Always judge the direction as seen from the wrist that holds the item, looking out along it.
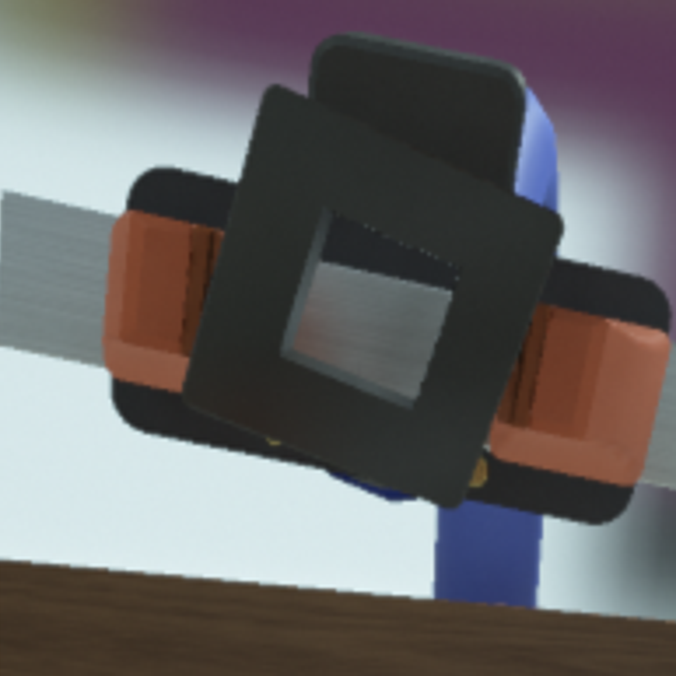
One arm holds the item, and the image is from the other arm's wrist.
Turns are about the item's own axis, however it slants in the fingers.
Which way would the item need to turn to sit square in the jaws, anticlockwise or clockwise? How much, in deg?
clockwise, 10°
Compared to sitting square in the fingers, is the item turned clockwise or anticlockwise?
anticlockwise
